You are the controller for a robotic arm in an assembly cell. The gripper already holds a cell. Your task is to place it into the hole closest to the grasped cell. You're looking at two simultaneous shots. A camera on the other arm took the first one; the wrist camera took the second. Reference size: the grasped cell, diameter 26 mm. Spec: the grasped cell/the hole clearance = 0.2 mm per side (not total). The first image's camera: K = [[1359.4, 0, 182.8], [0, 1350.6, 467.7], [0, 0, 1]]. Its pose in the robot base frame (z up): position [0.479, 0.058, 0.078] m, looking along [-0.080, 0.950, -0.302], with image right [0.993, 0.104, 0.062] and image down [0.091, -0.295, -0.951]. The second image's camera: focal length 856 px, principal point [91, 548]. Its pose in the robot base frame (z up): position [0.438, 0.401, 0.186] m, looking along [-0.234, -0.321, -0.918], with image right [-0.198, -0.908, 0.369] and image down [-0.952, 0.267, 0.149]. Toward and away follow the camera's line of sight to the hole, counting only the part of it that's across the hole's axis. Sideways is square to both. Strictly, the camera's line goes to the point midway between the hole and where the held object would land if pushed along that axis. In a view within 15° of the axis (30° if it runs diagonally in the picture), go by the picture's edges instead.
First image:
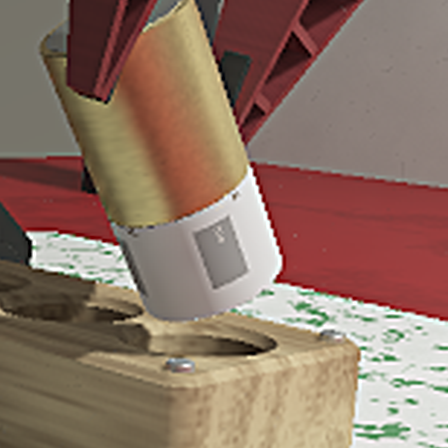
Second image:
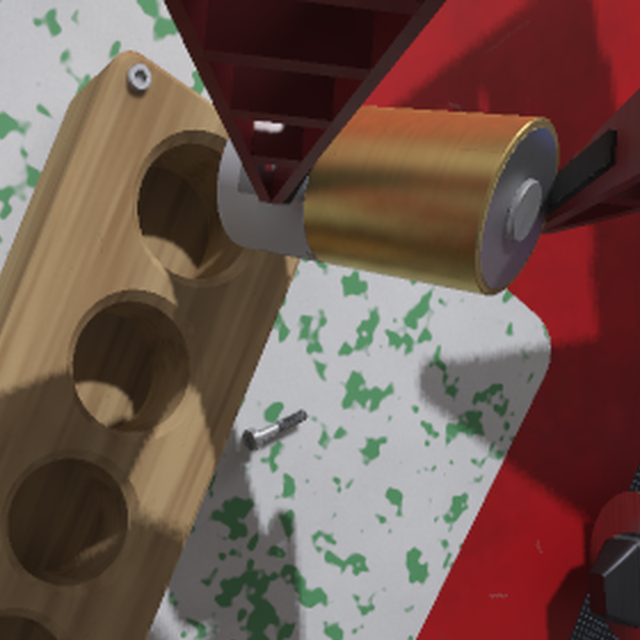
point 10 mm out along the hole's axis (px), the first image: [199, 285]
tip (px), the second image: [259, 176]
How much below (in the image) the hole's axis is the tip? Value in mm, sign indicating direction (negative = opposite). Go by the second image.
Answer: -1.3
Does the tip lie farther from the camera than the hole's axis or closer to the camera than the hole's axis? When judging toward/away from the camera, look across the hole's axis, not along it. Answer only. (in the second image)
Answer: farther
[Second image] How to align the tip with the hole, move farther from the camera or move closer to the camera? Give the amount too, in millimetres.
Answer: 7.3 mm closer
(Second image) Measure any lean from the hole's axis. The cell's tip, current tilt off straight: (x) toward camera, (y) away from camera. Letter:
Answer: x
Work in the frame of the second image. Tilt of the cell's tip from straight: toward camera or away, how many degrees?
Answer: Toward, 15°
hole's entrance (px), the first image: [196, 338]
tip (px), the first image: [212, 282]
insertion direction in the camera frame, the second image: [-0.37, -0.15, 0.92]
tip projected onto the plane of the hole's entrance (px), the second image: [227, 190]
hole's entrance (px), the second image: [200, 210]
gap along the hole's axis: 11.9 mm
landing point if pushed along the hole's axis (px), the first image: [208, 347]
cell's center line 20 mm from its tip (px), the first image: [176, 184]
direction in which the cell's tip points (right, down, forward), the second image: [-0.69, -0.38, 0.62]
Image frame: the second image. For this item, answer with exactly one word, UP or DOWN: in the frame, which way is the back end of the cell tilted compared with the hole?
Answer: DOWN
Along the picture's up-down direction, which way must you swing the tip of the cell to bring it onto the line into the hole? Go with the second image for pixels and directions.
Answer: Downward
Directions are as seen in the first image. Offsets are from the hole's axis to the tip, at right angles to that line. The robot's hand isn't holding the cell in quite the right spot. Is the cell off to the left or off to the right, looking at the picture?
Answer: It's off to the right.
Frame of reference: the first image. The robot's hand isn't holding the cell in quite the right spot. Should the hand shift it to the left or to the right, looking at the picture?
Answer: It should shift it to the left.
